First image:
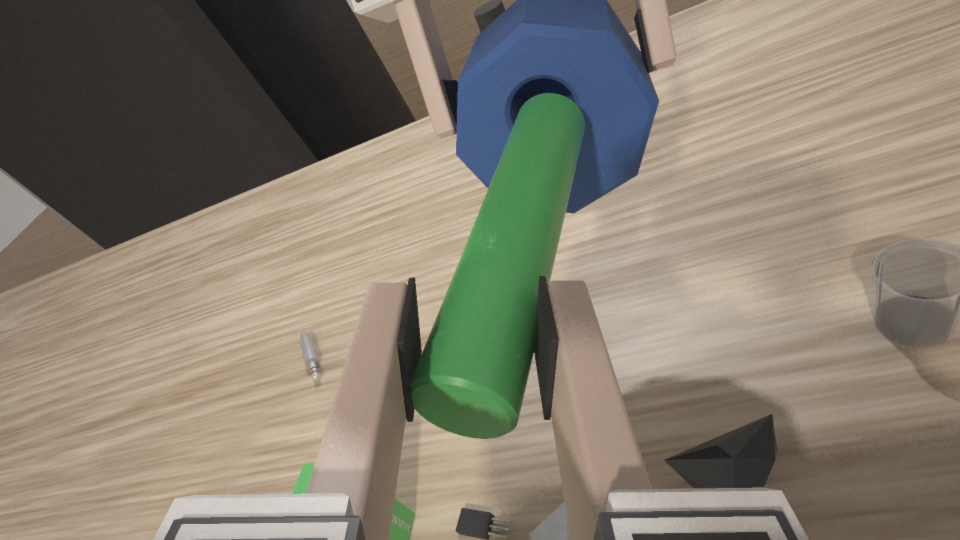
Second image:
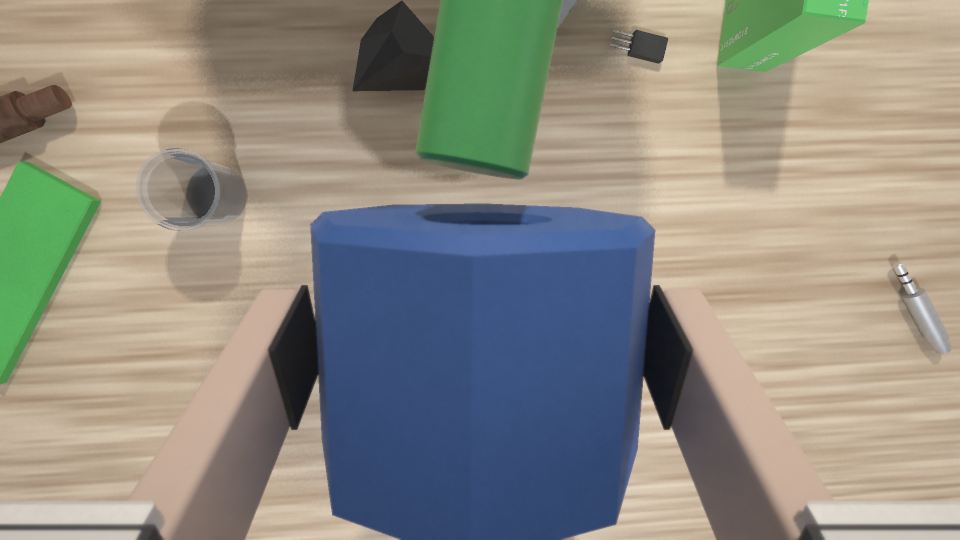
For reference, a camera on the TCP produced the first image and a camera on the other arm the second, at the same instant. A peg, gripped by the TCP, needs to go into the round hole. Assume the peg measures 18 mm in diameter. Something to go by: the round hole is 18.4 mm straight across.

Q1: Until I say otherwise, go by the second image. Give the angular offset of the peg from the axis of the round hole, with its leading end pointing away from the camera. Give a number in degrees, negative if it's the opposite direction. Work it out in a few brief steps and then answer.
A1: If it were straight, the peg would be seen about 90° from end-on
It's seen about 93° from end-on
Its tail end leans 93 - 90 = 3° away from the camera, so its leading end points toward the camera
Final answer: -3
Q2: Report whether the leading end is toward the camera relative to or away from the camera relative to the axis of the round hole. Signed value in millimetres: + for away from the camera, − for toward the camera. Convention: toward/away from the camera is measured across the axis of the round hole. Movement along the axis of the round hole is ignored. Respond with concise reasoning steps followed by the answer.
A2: The second image: leading end at (471, 169), round hole at (486, 217)
The first image: leading end at (550, 123), round hole at (542, 113)
Let g be the gap along the axis, d the offset away from the second image's camera, and s the offset to the right in the second image
s ≈ -2.4 mm
In the second image it looks 7.5 mm out along the axis: 1.0 g + 0.1 d = 7.5
In the first image it looks 2.5 mm out along the axis: 0.39 g + 0.86 d + 0.33 s = 2.5
Solving: g = 7.5 mm, d = 0.4 mm
Final answer: +0.4
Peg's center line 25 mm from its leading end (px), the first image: (533, 179)
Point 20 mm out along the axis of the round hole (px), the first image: (540, 145)
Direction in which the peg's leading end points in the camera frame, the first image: [0.25, -0.71, 0.65]
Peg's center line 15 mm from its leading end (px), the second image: (488, 71)
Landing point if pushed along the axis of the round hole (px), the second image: (470, 217)
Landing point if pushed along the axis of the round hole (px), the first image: (551, 112)
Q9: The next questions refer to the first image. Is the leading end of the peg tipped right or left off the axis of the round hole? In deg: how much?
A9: Right, 8°
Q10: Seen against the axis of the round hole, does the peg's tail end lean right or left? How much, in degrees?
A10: Left, 8°
